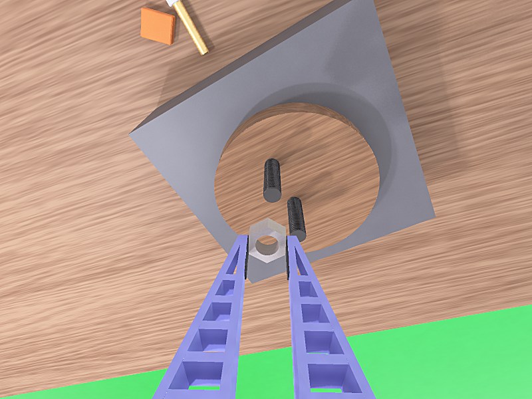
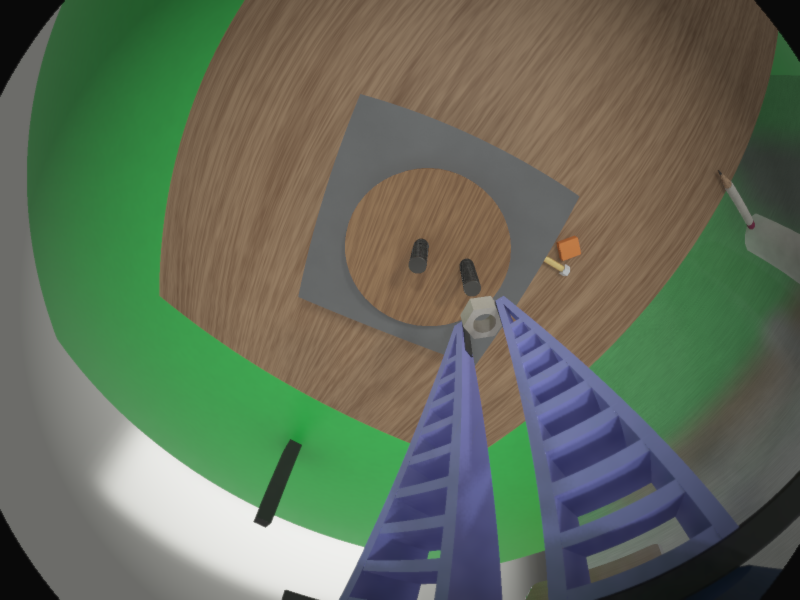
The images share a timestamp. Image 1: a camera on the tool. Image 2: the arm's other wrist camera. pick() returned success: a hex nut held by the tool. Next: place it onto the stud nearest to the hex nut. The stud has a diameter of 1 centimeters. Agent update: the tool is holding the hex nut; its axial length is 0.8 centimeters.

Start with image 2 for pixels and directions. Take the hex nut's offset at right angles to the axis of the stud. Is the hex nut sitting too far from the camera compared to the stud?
No
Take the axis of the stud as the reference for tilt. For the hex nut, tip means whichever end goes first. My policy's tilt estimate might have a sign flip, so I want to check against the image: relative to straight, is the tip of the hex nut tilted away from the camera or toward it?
The tip is tilted toward the camera.
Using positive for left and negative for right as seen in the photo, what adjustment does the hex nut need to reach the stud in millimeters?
+1.3 mm
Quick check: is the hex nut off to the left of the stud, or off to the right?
It's off to the right.
